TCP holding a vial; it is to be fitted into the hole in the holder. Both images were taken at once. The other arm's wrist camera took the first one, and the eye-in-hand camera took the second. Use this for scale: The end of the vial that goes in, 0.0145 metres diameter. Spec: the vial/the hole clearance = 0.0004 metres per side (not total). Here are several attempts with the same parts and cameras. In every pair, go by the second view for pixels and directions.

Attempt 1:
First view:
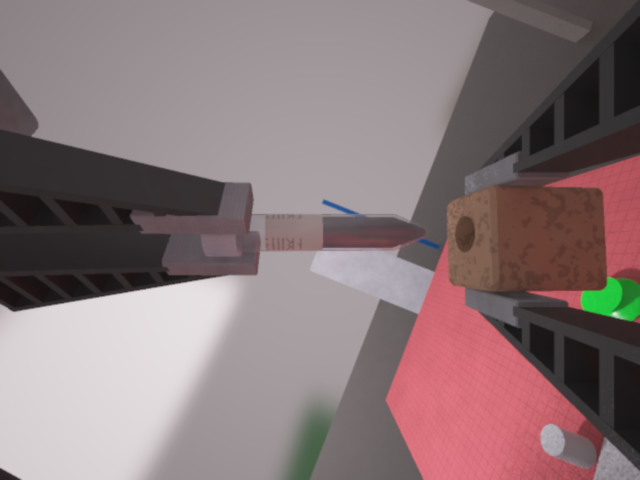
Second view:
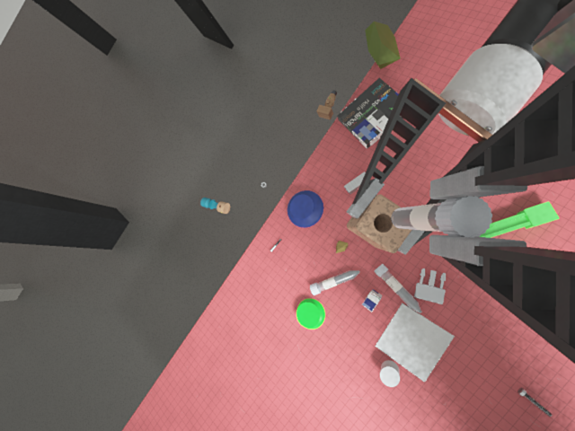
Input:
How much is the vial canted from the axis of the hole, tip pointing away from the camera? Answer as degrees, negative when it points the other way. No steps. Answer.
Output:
-1
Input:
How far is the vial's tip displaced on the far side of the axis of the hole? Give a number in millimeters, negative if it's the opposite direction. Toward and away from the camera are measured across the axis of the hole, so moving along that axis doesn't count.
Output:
2.3
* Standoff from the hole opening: 18.5 mm

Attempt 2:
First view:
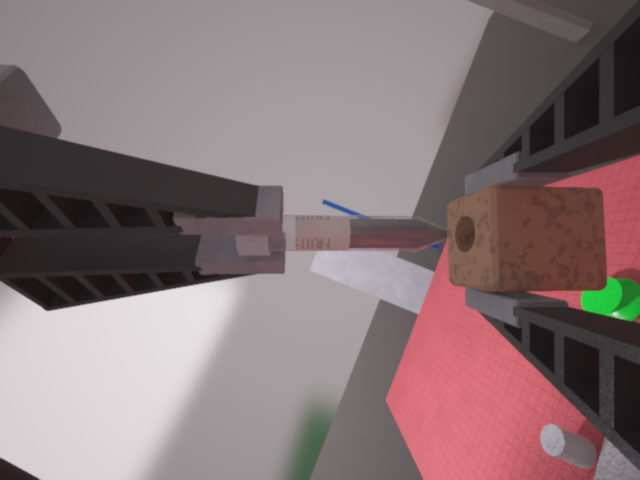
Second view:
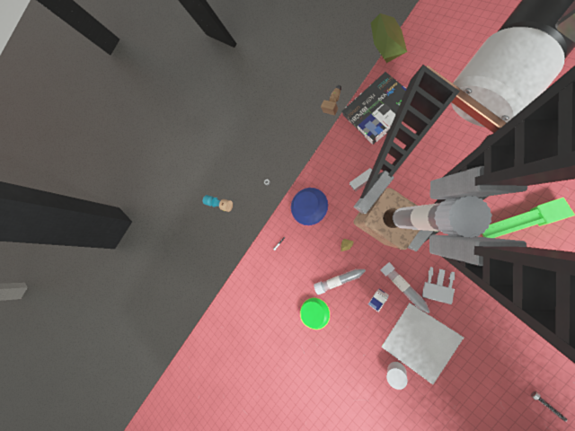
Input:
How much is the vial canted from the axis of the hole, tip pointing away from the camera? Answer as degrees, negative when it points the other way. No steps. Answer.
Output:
0
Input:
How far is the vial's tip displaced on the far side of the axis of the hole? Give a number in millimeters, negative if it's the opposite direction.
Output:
0.0
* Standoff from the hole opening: 7.5 mm

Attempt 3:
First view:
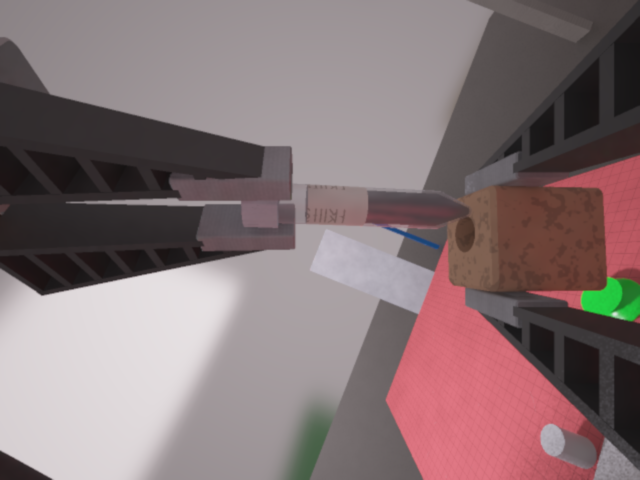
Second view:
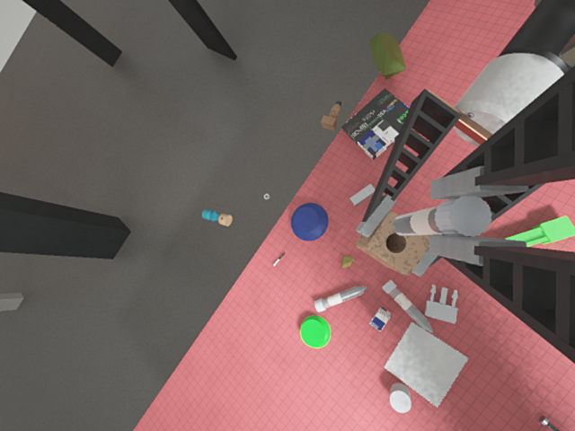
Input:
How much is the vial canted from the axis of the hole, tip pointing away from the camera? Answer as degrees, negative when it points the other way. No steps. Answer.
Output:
0
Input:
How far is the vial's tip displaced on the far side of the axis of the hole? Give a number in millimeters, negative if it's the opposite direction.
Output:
-1.9
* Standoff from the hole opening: 3.5 mm
